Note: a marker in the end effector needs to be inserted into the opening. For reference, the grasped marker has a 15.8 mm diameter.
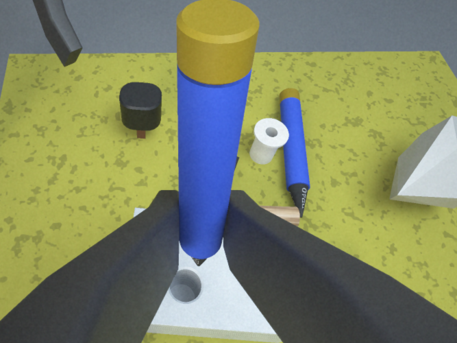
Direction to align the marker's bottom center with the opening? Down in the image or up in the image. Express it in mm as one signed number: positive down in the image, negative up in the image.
-0.7

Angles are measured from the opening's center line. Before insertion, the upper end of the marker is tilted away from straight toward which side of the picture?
Left

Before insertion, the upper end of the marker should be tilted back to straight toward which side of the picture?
Right

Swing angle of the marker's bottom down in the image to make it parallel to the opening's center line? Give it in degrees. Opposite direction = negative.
-9

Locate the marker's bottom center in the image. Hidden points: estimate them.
[198, 264]

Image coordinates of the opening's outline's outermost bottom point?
[185, 301]

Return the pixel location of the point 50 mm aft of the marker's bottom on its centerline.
[204, 194]

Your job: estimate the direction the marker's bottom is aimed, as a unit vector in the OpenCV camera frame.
[-0.02, 0.64, 0.76]

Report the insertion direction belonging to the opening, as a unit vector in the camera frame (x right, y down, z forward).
[-0.09, 0.51, 0.85]

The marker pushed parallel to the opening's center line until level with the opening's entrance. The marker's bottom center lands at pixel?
[190, 286]

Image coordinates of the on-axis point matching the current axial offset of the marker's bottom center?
[193, 262]
